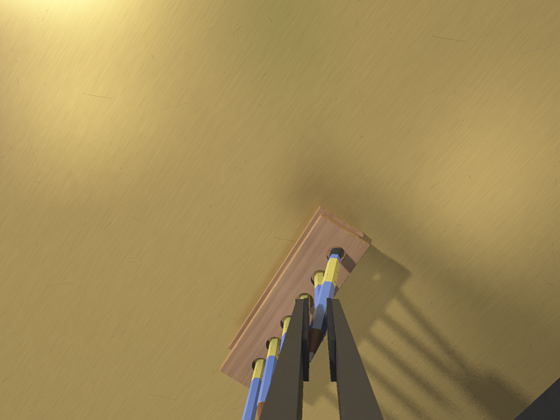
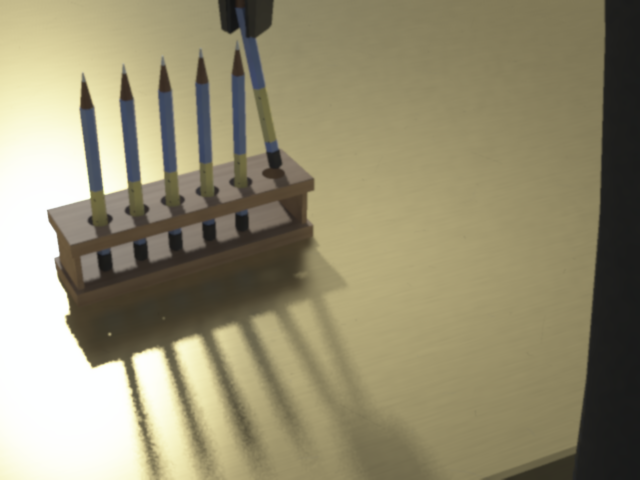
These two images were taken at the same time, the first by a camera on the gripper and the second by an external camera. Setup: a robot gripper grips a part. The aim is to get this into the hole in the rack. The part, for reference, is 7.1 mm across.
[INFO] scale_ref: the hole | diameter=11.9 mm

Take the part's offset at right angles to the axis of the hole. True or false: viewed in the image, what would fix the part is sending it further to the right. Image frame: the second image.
False

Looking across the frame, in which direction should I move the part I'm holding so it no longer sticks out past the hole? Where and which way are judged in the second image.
To the left.

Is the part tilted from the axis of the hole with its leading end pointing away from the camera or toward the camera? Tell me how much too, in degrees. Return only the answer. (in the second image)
0.4 degrees away

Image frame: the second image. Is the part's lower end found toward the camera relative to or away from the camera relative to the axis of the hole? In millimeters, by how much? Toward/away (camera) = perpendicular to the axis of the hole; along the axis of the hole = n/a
2 mm away

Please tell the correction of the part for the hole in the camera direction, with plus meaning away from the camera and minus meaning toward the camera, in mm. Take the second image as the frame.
-2 mm

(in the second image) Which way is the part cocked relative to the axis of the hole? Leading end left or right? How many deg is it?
10.1 degrees right
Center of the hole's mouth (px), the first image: [336, 255]
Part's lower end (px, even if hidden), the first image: [336, 252]
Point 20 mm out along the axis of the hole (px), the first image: [338, 265]
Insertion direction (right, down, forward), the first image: [0.08, -0.19, 0.98]
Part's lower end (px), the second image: [276, 166]
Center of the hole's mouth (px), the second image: [273, 173]
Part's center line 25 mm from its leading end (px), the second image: [267, 123]
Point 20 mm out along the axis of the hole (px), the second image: [273, 138]
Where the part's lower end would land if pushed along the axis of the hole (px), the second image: [276, 170]
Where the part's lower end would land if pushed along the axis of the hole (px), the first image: [336, 251]

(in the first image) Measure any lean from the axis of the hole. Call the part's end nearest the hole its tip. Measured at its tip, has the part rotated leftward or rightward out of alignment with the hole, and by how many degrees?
Rightward, 9.5°
